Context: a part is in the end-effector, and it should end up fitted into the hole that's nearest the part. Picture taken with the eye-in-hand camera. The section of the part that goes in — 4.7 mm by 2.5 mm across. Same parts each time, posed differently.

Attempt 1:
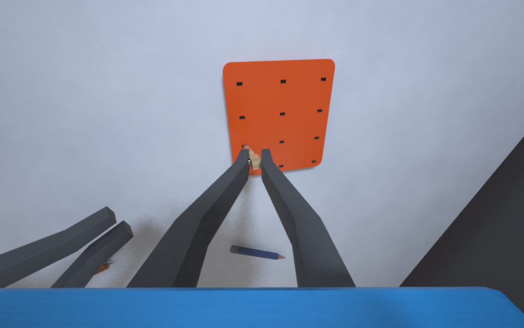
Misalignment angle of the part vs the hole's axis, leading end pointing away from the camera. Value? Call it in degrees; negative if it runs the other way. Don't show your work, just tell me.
11
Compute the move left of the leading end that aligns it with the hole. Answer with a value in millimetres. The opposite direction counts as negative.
1
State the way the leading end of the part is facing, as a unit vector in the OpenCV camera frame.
[-0.21, -0.29, 0.94]

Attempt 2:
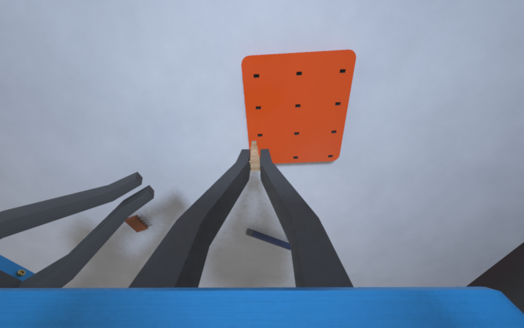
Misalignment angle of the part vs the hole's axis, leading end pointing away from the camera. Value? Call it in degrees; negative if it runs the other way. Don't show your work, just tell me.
8
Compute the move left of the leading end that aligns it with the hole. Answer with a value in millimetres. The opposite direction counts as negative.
-6
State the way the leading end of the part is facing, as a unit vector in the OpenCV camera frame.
[-0.06, -0.38, 0.92]

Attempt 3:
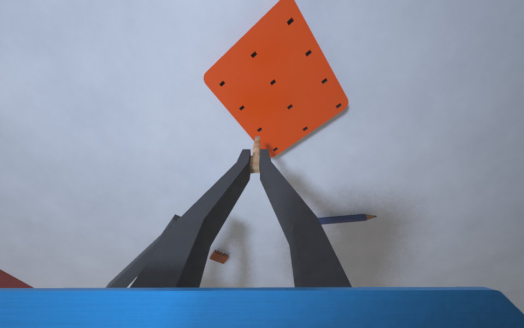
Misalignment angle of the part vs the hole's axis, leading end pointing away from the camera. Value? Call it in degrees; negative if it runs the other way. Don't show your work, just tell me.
0
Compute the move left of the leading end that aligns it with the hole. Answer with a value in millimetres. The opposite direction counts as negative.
-1
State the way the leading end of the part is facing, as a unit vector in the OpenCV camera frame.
[0.01, -0.48, 0.88]

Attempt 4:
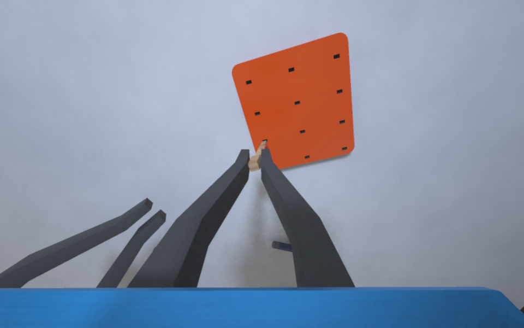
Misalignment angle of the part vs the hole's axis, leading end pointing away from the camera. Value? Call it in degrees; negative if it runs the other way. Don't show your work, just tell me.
4
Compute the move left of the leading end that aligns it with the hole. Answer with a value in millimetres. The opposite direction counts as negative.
0
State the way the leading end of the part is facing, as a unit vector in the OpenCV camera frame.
[0.13, -0.38, 0.92]

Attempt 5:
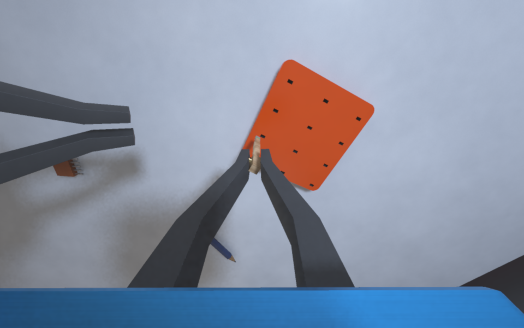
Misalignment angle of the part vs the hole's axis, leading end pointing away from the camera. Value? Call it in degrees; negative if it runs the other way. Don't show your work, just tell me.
-2
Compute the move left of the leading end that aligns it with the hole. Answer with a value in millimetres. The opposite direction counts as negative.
-5
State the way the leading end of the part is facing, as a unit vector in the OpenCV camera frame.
[0.01, -0.48, 0.88]

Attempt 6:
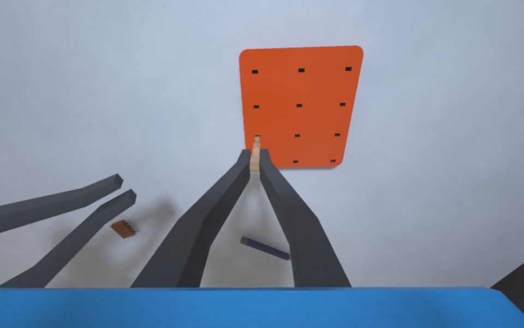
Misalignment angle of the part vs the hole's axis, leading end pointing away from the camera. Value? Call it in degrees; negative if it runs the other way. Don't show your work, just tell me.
0
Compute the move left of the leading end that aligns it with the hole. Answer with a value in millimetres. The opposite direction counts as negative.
0
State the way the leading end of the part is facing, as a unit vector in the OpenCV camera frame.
[0.01, -0.48, 0.88]
